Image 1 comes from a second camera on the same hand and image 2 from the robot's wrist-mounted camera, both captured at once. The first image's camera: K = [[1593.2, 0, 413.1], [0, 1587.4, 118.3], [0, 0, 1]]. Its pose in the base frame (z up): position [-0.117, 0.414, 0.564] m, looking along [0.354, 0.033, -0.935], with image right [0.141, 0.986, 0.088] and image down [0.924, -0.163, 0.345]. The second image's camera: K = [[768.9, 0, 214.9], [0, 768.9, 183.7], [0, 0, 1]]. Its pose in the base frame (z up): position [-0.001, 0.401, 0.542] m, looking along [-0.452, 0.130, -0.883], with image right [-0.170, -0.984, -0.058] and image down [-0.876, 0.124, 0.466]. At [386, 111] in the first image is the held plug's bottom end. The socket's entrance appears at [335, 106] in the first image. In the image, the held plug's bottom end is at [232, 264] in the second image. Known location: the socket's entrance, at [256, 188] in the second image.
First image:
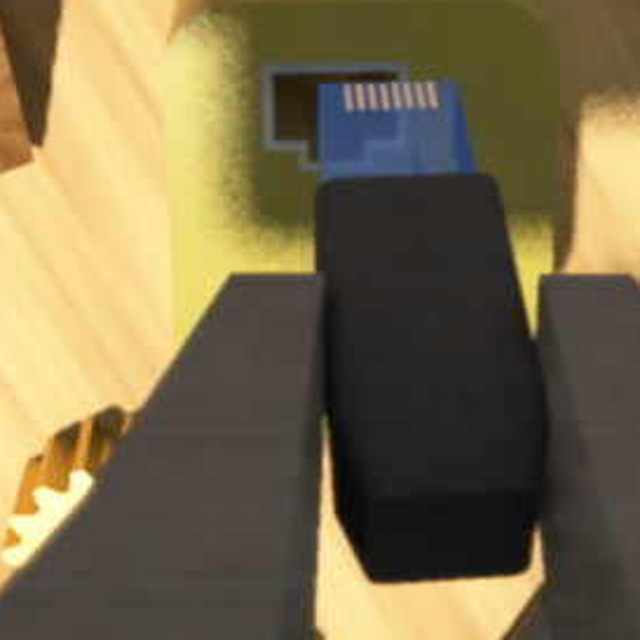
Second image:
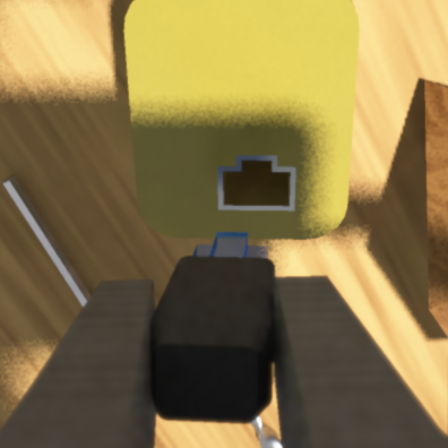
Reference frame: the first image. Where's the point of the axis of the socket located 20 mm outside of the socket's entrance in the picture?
[345, 186]

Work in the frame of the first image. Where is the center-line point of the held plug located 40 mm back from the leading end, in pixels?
[442, 479]

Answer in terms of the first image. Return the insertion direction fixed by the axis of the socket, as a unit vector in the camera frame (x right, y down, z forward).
[-0.09, -0.34, 0.93]

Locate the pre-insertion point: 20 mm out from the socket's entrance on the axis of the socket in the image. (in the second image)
[255, 249]

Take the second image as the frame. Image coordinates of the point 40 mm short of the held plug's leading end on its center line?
[210, 365]

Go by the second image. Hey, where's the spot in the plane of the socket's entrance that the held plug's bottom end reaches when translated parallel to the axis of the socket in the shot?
[235, 214]

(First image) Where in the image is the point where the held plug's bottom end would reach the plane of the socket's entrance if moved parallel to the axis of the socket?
[374, 53]

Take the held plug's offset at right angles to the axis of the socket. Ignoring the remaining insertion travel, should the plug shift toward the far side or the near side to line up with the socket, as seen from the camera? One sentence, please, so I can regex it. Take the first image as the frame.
It should shift toward the far side.

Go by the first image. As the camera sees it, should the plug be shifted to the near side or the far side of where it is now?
the far side

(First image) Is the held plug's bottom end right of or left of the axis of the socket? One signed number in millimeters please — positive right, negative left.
4.5

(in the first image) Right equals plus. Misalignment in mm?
4.5 mm

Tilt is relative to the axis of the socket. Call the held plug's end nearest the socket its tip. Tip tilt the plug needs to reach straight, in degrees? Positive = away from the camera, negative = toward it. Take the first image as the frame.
+17°

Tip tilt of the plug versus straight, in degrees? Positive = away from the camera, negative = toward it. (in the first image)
-17°

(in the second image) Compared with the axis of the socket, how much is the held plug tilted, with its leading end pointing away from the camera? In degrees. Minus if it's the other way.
17

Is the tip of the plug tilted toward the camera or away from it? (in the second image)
away
